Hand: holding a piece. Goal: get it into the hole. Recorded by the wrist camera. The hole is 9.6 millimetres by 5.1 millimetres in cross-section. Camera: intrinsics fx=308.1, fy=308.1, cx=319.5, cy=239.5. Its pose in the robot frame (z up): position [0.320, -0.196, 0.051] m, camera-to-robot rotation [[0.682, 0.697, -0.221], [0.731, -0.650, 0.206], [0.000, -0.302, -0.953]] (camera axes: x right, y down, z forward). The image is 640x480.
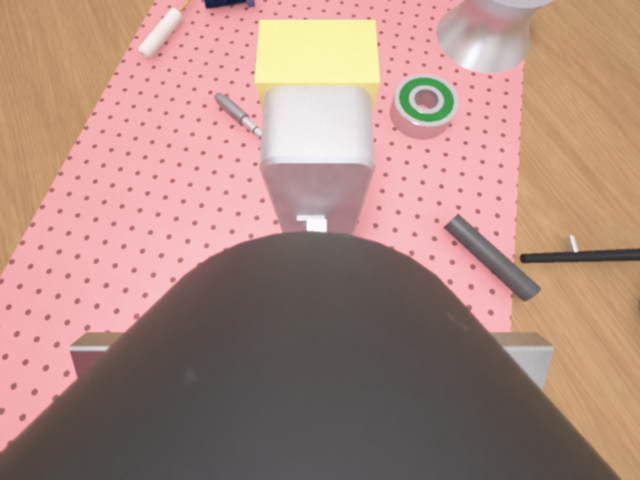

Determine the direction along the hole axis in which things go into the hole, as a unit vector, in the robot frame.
[-0.73, 0.68, 0.00]
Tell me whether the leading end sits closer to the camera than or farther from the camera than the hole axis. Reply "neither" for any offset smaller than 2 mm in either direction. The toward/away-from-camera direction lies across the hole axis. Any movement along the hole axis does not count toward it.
Closer
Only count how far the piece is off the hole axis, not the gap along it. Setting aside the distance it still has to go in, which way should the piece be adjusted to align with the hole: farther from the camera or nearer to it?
Farther
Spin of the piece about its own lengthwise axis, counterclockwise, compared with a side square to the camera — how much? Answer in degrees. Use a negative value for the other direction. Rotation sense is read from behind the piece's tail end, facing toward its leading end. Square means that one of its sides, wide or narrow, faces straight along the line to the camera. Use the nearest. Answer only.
-6.1
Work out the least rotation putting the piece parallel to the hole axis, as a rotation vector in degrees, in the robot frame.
[0, 0, 0]
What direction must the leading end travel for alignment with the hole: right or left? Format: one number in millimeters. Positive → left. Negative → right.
+2.5
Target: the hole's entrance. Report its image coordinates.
(311, 223)
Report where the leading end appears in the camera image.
(316, 220)
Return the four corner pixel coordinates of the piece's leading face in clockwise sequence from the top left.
(307, 218), (326, 219), (325, 222), (306, 221)
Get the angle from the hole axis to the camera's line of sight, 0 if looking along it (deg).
69.4
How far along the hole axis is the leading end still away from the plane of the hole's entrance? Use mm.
1.3 mm
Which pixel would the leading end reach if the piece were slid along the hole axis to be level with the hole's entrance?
(316, 217)
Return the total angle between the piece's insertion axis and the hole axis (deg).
0.0
